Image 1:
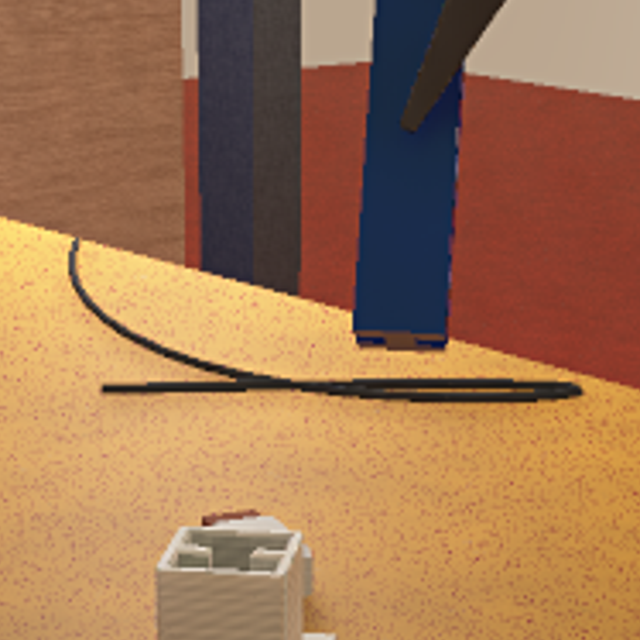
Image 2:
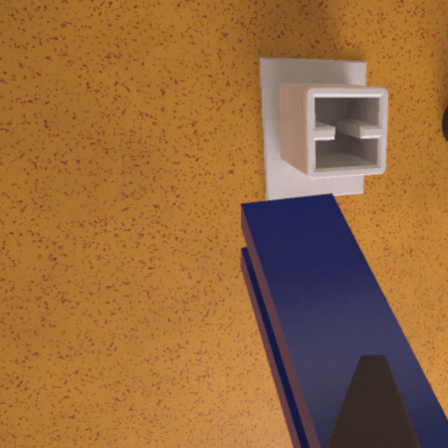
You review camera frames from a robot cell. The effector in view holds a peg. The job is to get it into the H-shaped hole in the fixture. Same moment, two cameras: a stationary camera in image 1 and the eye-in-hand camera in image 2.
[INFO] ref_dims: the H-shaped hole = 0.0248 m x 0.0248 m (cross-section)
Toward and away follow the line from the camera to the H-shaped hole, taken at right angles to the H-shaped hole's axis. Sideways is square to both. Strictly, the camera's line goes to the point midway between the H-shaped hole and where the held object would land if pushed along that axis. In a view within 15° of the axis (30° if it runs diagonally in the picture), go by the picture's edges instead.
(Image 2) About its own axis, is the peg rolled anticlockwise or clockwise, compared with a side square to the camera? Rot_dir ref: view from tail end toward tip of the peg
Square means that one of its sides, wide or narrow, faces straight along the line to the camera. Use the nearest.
Clockwise

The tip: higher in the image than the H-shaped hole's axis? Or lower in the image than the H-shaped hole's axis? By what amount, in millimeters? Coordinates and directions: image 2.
Lower, 34.3 mm

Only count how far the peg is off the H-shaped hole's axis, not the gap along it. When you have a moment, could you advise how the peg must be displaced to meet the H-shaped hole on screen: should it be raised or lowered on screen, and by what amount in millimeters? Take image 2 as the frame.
Raised, 34.3 mm

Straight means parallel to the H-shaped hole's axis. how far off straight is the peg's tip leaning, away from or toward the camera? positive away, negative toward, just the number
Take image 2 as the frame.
-14.1°

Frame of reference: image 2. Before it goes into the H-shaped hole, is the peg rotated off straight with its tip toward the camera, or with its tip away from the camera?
It's rotated with its tip toward the camera.

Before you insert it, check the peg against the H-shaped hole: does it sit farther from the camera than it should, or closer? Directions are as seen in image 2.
Closer

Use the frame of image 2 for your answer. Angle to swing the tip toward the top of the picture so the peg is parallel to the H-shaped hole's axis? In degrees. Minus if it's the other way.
-22.6

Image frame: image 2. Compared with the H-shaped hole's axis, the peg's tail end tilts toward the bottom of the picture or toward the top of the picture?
Down
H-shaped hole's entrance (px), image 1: (231, 549)
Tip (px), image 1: (400, 341)
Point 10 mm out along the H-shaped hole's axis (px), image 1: (231, 510)
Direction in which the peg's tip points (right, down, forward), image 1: [-0.06, 0.99, -0.14]
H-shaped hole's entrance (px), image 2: (348, 133)
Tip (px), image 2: (285, 231)
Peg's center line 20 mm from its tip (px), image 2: (309, 292)
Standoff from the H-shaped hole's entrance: 49.1 mm
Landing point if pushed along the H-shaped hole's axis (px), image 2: (243, 187)
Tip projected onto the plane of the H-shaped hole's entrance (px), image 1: (396, 533)

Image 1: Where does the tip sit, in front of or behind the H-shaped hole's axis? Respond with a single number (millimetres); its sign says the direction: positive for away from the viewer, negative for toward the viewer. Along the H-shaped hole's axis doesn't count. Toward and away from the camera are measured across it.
11.6

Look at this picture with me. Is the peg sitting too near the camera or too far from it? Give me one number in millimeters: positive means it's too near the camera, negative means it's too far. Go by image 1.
-11.6 mm
